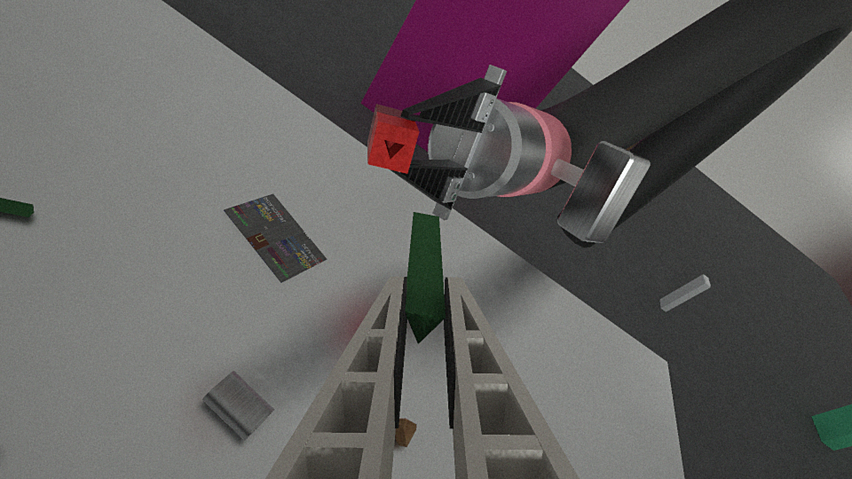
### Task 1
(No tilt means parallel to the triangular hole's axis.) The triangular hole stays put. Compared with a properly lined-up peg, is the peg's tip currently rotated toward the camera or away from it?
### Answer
The tip is rotated 8° away from the camera.

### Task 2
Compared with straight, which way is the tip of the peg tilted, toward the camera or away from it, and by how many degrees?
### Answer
Away from the camera, 8°

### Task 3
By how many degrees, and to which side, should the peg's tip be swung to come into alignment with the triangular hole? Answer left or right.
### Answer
6 degrees, left

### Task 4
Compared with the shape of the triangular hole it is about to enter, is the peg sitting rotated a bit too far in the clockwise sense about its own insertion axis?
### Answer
No

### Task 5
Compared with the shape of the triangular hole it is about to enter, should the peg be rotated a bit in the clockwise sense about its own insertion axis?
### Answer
Yes

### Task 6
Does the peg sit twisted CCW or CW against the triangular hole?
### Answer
It sits twisted 5° CCW.

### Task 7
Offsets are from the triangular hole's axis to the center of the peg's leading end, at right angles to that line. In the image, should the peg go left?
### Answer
Yes

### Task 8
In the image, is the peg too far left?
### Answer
No

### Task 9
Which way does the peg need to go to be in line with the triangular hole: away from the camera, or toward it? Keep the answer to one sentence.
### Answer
It needs to go toward the camera.

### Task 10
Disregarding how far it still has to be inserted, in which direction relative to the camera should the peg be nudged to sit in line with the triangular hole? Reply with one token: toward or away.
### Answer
toward
